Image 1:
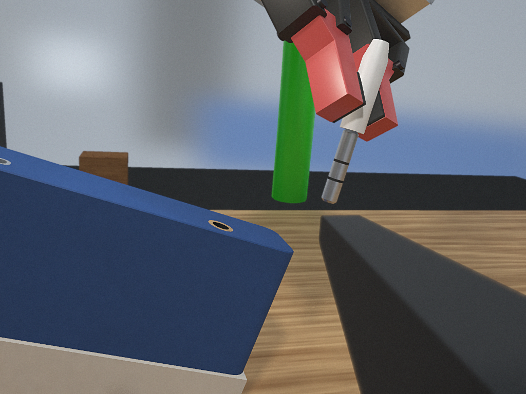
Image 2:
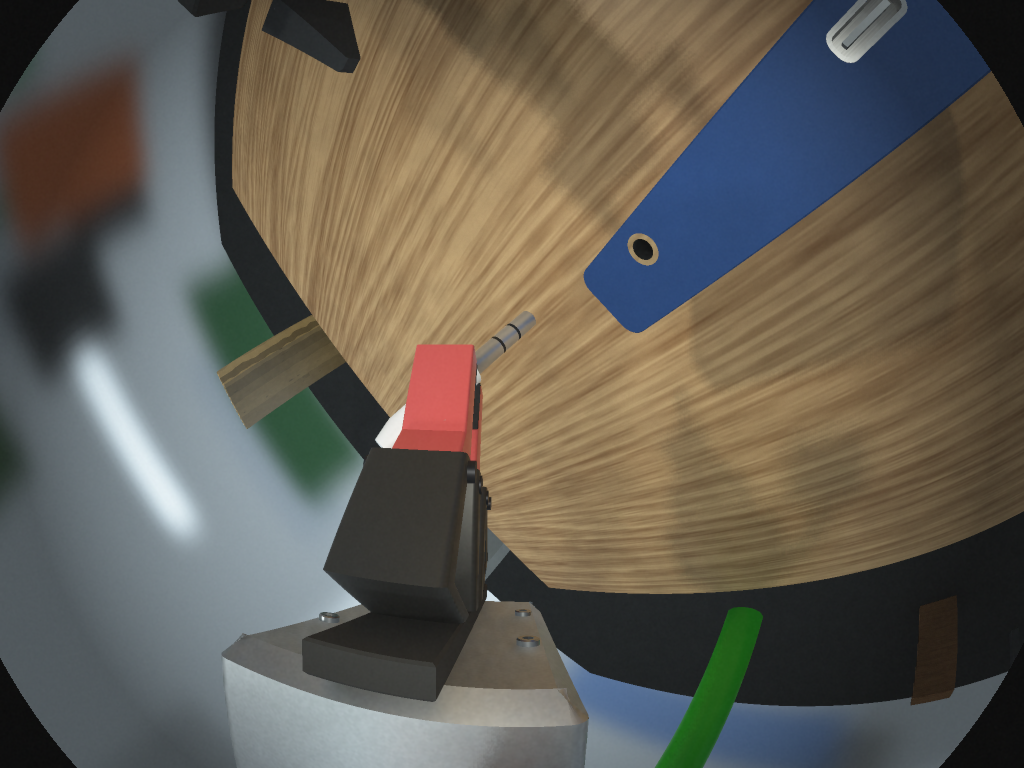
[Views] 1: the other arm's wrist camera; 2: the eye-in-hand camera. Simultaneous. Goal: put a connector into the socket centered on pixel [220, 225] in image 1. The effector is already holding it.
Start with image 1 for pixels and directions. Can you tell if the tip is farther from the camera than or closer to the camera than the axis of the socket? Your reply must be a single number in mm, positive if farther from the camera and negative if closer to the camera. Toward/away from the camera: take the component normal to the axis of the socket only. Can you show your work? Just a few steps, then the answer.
Image 1: tip at (328, 201), socket at (220, 225)
Image 2: tip at (530, 317), socket at (642, 249)
Let g be the gap along the axis, d the offset away from image 1's camera, and s the offset to the right in image 1
s ≈ 36.5 mm
In image 1 it looks 24.8 mm out along the axis: 0.97 g + 0.25 d - 0.03 s = 24.8
In image 2 it looks -7.8 mm across the axis (down is positive): 0.93 d - 0.36 s = -7.8
Solving: g = 25.2 mm, d = 5.7 mm
Final answer: 5.7

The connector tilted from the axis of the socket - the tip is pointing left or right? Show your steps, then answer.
Tip at (328, 201)
50 mm back along its center line: (368, 80)
If it were straight, that would be at (378, 84)
The difference has a component of 11.2 px left
At about 2.58 px/mm, that's 11.2 / 2.58 = 4.3 mm
Its tail end leans asin(4.3 / 50) = 5° that way, so its tip points right
Final answer: right

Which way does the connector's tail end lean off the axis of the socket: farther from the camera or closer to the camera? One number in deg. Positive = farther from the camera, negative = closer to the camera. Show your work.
If it were straight, the connector would be seen about 84° from end-on
It's seen about 83° from end-on
Its tail end leans 84 - 83 = 1° closer to the camera, so its tip points farther from the camera
Final answer: -1

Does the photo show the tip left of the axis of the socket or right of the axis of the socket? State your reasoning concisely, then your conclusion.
Tip at (328, 201), socket at (220, 225)
Gap along the axis ≈ 25.0 mm
Pushed straight in, it lands at (304, 257)
Its miss has a component of 89.2 px right
Scale that way ≈ 2.45 px/mm
Offset = 89.2 / 2.45 = 36.4 mm
Final answer: right

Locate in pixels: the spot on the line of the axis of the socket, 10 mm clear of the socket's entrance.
(229, 203)

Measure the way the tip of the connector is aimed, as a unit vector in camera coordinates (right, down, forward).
[-0.29, 0.95, 0.15]

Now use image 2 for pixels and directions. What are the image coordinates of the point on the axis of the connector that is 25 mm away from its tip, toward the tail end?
(480, 360)

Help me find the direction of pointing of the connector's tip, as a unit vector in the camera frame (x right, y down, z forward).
[0.65, -0.63, 0.42]

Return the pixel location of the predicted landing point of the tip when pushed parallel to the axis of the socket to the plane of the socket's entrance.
(574, 281)
